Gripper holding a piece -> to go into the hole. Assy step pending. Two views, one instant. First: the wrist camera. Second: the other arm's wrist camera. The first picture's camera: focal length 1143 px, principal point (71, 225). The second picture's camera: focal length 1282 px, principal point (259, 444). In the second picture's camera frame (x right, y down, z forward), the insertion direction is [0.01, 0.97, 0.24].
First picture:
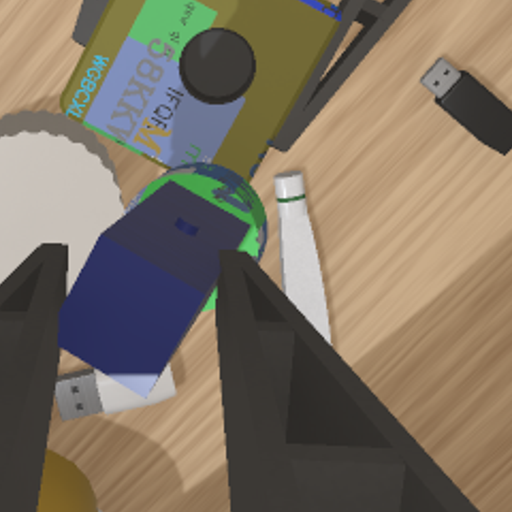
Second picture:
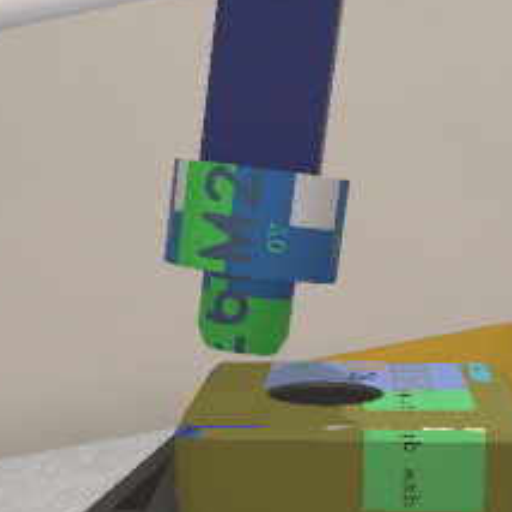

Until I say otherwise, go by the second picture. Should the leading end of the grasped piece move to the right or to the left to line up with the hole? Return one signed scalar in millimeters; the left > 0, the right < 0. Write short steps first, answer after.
Leading end at (240, 348), hole at (325, 393)
Gap along the axis ≈ 0.8 mm
Pushed straight in, it lands at (240, 355)
Its miss has a component of 83.9 px to the left
Scale that way ≈ 8.47 px/mm
Offset = 83.9 / 8.47 = 9.9 mm
Answer: -9.9

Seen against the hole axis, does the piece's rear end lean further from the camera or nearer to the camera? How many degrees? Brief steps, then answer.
If it were straight, the piece would be seen about 80° from end-on
It's seen about 83° from end-on
Its rear end leans 83 - 80 = 3° further from the camera, so its leading end points nearer to the camera
Answer: further, 3°

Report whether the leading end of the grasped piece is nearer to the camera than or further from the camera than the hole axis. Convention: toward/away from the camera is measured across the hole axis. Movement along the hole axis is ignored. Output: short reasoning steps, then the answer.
Leading end at (240, 348), hole at (325, 393)
Gap along the axis ≈ 0.8 mm
Pushed straight in, it lands at (240, 355)
Its miss has a component of 38.1 px further from the camera
Scale that way ≈ 1.61 px/mm
Offset = 38.1 / 1.61 = 23.7 mm
Answer: further

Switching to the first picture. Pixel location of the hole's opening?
(217, 66)

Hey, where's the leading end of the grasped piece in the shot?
(210, 217)

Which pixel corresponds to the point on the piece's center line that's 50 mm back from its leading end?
(149, 286)

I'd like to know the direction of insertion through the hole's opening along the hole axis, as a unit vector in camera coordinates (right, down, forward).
[0.14, -0.20, 0.97]

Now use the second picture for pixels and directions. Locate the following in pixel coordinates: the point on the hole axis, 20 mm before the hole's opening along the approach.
(326, 206)

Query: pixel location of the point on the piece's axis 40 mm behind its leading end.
(280, 20)

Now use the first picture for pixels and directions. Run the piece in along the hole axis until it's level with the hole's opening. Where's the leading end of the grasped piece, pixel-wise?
(210, 216)
